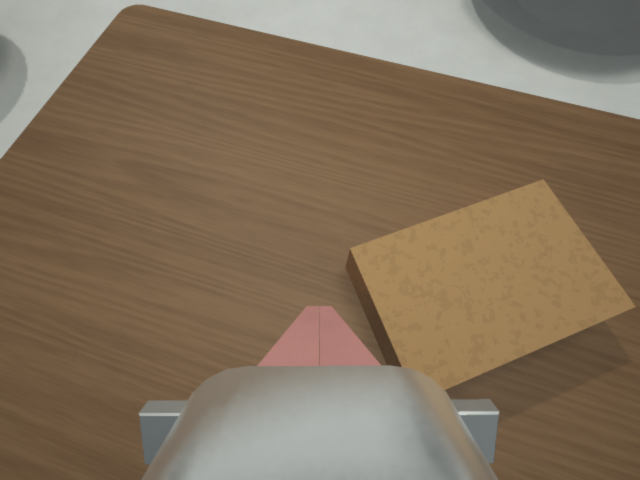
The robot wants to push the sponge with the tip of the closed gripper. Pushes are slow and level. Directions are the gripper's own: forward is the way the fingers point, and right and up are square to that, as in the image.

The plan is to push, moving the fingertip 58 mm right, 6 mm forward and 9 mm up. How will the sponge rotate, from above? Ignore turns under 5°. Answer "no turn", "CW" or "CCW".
no turn

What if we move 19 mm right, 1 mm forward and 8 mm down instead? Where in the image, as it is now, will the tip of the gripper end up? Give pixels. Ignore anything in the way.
(357, 330)

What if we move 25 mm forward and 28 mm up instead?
(318, 250)
